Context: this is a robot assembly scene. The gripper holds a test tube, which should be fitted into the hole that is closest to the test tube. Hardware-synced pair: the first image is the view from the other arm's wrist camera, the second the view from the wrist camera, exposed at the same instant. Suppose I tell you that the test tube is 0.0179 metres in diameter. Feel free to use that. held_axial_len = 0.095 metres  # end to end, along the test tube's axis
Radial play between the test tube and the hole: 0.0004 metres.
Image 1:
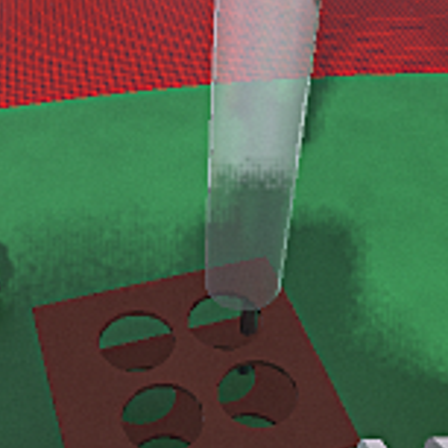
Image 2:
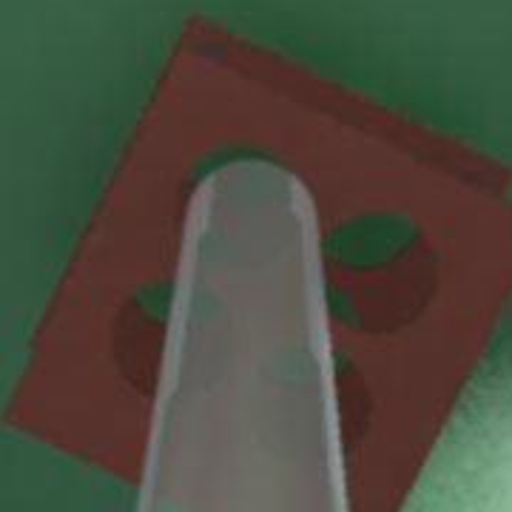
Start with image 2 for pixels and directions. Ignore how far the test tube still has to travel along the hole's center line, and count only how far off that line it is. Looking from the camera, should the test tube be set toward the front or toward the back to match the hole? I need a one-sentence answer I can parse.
It should be set toward the back.
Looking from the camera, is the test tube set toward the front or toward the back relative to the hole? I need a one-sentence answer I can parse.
It is set toward the front.
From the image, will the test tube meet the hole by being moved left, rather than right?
Yes
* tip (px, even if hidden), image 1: [242, 284]
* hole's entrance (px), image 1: [225, 319]
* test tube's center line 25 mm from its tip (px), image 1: [249, 204]
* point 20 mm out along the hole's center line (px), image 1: [230, 263]
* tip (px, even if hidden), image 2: [251, 221]
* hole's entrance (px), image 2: [238, 206]
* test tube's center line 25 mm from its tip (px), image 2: [249, 298]
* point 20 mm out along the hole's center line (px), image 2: [236, 260]
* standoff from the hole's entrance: 12.7 mm
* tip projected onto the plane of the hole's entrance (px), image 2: [252, 189]
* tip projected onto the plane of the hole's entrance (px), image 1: [238, 318]
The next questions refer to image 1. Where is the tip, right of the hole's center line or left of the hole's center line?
right
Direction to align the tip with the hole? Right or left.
left
